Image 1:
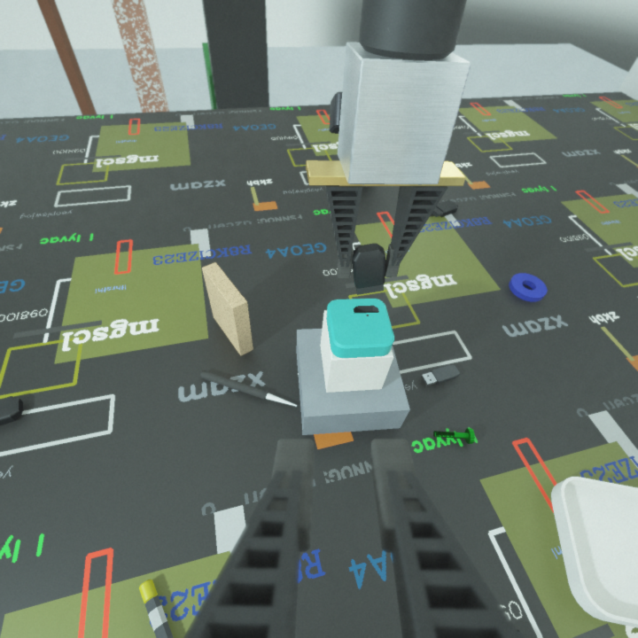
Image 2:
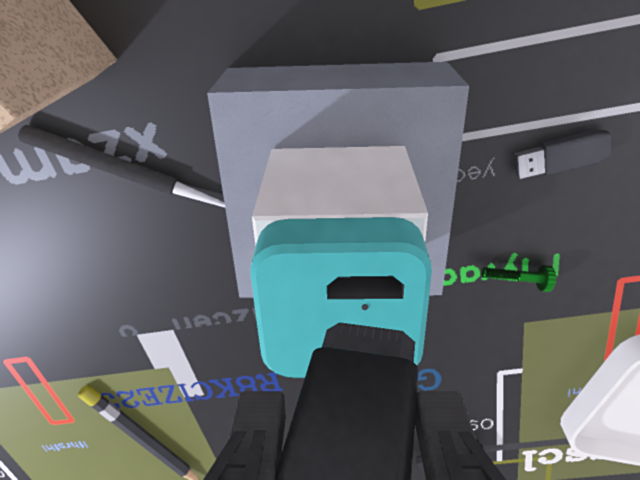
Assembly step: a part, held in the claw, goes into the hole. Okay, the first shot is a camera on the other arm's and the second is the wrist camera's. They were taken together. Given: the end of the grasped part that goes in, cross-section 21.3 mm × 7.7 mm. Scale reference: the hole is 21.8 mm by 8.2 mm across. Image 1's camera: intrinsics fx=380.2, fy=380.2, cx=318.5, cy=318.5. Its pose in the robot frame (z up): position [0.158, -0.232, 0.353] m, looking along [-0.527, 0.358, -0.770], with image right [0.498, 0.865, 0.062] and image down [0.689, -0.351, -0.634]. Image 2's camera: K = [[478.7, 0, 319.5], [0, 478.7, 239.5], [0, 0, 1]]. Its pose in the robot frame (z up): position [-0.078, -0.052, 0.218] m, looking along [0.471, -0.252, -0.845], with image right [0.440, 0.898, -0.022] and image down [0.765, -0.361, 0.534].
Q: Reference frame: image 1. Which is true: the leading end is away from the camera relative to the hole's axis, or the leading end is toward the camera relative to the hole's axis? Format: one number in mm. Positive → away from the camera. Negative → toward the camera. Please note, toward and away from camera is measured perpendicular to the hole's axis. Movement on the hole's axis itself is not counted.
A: +2.0
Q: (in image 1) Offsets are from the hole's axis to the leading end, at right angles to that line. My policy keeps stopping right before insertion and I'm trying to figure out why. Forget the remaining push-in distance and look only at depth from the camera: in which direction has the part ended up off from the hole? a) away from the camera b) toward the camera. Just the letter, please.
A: a
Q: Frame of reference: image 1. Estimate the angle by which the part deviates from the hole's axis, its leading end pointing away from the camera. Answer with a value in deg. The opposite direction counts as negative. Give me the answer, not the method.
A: +6.5
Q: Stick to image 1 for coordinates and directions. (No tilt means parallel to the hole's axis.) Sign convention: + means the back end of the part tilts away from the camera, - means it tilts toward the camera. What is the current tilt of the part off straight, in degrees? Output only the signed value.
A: -6.5
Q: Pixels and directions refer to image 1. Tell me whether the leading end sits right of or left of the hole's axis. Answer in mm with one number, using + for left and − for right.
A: +0.9
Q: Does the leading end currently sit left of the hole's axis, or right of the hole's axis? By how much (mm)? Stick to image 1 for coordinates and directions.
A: Left, 0.9 mm
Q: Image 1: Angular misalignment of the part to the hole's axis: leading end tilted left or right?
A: Right
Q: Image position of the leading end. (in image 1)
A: (369, 289)
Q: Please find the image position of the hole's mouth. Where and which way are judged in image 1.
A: (365, 309)
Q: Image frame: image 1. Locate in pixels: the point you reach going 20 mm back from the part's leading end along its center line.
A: (369, 272)
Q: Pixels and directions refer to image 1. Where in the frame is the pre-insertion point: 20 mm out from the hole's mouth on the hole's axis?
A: (369, 293)
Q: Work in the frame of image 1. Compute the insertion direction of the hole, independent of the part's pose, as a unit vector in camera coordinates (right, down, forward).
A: [-0.06, 0.63, 0.77]
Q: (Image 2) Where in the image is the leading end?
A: (370, 337)
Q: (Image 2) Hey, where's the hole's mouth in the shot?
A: (365, 287)
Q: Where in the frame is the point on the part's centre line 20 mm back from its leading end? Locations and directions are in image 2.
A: (357, 407)
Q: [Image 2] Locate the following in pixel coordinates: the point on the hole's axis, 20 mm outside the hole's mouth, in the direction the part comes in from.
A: (370, 338)
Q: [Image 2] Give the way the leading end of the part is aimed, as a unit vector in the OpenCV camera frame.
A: [0.22, -0.57, 0.80]
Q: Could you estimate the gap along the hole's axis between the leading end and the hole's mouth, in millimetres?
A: 22.0 mm
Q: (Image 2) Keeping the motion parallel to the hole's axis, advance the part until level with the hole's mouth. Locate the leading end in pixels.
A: (365, 281)
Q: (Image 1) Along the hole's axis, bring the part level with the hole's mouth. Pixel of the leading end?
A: (365, 307)
